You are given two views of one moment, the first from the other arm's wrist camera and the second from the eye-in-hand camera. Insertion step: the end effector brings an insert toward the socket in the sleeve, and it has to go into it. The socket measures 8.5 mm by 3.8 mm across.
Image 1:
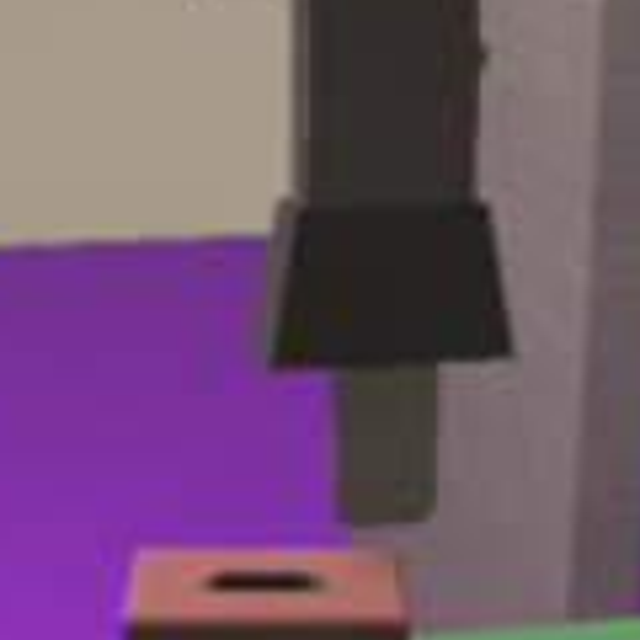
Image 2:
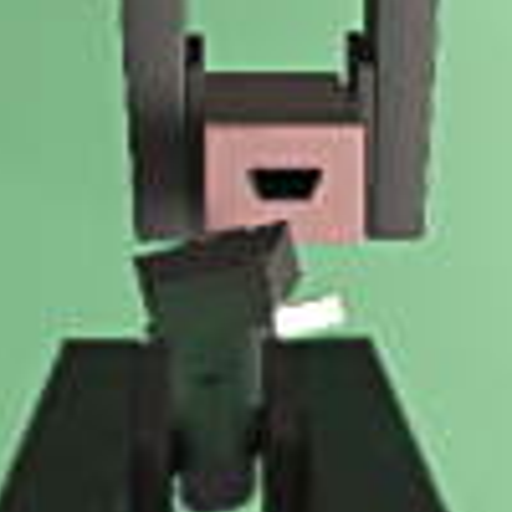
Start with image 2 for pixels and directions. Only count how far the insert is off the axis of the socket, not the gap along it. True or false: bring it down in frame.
False
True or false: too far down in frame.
True
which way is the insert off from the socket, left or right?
left
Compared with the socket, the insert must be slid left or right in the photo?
Right
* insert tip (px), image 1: (377, 521)
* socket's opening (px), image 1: (266, 580)
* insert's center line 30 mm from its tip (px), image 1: (384, 100)
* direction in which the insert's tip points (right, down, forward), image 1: [0.00, 0.96, 0.28]
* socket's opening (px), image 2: (284, 185)
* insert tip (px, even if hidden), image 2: (216, 242)
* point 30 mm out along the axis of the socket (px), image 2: (296, 244)
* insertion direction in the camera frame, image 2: [0.01, -0.15, 0.99]
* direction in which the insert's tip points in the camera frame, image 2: [0.01, -0.15, 0.99]
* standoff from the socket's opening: 2 mm
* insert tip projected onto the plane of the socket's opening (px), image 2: (216, 237)
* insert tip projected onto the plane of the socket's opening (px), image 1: (377, 551)
